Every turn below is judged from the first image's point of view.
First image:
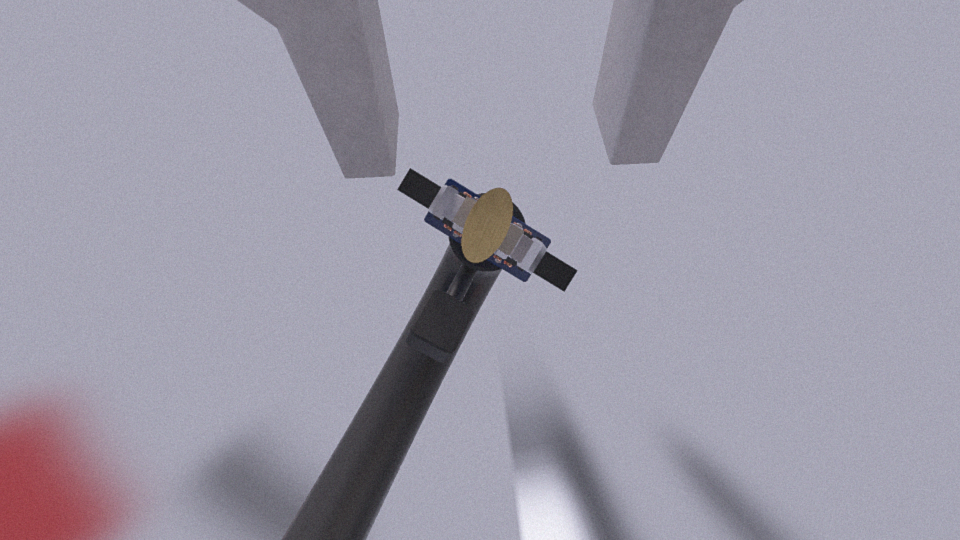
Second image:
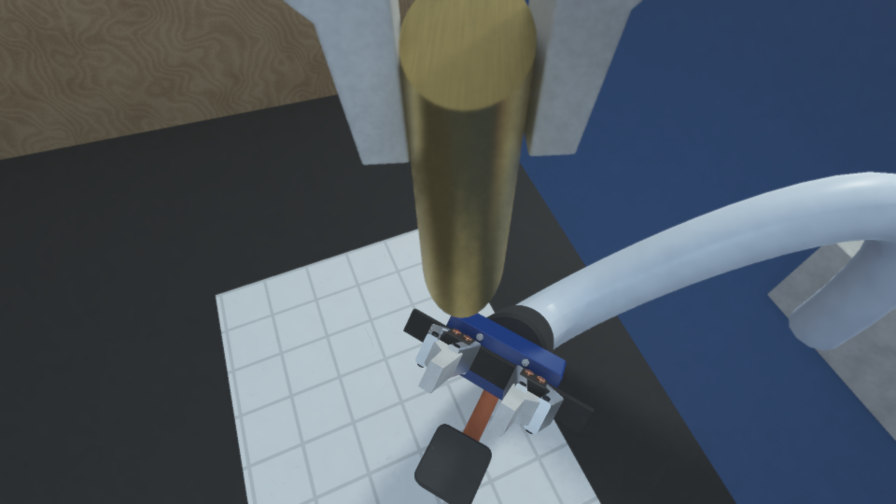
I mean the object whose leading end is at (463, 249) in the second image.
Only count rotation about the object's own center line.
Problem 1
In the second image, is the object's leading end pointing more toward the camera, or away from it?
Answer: away
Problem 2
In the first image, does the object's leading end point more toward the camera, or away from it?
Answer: toward
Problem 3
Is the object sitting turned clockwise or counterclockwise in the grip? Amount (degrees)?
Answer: counterclockwise, 7 deg
